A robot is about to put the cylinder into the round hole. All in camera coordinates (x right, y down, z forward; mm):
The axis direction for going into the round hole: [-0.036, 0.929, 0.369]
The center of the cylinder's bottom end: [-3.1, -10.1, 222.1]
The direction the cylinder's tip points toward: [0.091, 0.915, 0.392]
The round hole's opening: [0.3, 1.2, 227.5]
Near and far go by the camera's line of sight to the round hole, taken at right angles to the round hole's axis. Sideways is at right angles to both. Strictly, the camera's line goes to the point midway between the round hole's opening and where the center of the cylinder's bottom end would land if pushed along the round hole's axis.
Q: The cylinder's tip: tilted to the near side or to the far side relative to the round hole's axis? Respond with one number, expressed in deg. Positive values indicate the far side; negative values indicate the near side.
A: 1.5
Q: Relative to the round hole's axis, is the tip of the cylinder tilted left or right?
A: right
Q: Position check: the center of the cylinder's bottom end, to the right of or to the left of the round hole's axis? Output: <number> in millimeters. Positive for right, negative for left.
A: -4
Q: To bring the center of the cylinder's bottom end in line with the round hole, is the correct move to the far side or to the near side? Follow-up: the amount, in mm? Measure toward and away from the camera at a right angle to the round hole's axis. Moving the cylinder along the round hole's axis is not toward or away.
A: far side, 1 mm
